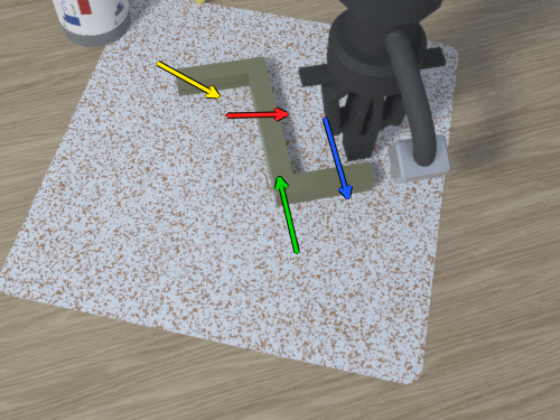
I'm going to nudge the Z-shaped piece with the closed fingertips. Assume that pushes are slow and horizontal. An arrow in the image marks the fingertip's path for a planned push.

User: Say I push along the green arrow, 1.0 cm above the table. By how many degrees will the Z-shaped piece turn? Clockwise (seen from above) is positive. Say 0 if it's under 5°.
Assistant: 0
